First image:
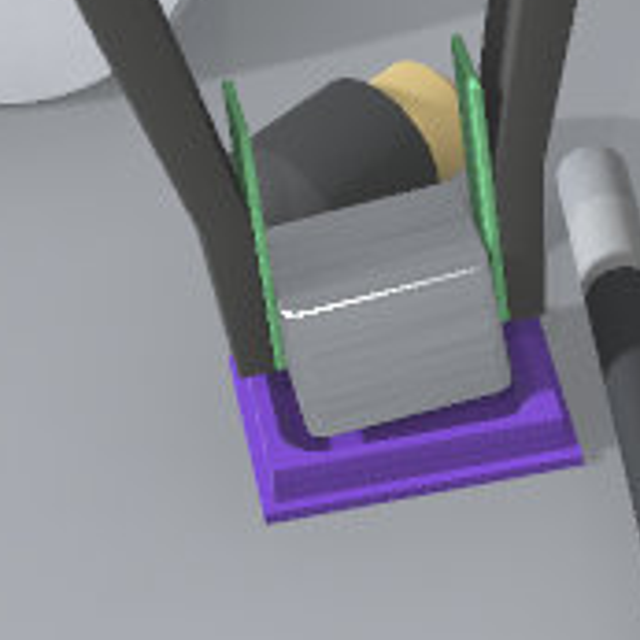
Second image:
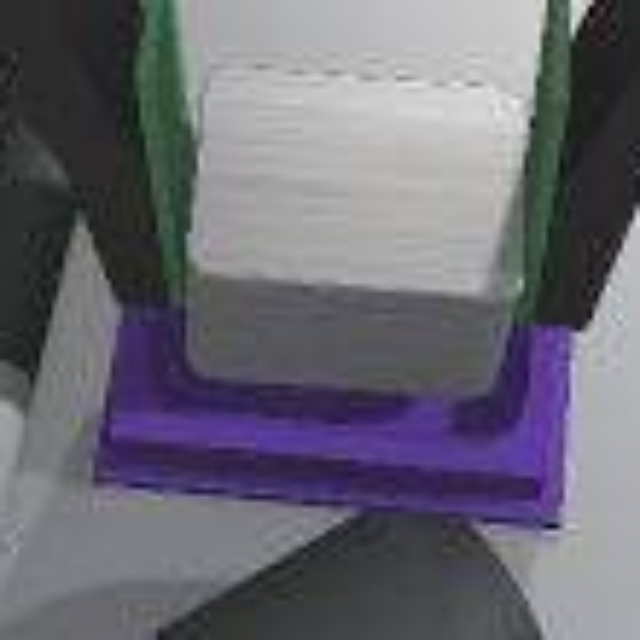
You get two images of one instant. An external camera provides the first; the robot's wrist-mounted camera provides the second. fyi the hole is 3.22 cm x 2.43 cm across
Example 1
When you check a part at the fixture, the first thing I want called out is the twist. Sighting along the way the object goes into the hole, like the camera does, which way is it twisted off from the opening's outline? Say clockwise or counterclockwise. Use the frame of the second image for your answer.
counterclockwise

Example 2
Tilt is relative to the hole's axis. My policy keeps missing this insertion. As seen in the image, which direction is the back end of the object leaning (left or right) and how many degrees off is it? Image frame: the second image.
Right, 3 degrees

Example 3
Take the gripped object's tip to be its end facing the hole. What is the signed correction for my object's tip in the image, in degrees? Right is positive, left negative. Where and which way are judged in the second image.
3°
